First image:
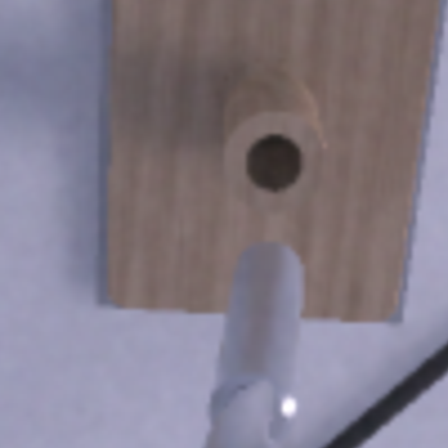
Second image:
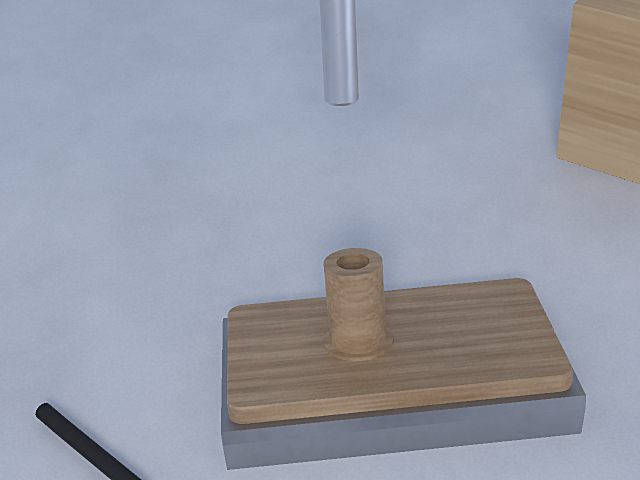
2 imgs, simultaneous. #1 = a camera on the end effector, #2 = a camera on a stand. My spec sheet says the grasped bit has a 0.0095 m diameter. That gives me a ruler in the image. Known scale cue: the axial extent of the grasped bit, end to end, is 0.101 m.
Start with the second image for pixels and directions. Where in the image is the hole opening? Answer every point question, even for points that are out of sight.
[353, 261]
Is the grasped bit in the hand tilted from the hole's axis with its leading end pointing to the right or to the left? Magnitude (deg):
1° left
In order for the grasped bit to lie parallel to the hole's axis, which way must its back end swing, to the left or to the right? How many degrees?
1° left
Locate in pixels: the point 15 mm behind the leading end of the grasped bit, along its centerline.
[339, 48]
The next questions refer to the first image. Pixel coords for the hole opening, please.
[274, 163]
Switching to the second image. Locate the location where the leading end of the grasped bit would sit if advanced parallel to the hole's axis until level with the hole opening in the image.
[352, 258]
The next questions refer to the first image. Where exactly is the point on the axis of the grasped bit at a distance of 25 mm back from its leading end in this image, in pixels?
[260, 343]
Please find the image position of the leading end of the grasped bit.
[269, 272]
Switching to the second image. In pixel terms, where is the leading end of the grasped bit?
[341, 102]
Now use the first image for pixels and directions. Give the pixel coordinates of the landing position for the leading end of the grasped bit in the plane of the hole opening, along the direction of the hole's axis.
[261, 162]
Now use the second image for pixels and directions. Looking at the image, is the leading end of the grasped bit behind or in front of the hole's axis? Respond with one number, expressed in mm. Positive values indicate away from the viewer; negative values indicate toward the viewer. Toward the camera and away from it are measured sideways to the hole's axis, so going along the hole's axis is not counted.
2.2
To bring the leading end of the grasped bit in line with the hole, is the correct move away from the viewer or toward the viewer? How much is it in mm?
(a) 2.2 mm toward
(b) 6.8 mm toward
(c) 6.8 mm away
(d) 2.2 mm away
a
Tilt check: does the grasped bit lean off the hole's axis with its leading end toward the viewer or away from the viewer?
Toward
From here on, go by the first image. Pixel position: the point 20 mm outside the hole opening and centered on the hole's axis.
[278, 203]
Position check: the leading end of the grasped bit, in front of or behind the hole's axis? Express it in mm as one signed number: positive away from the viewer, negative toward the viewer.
-0.4
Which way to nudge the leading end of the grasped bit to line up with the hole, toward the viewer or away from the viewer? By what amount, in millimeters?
0.4 mm away
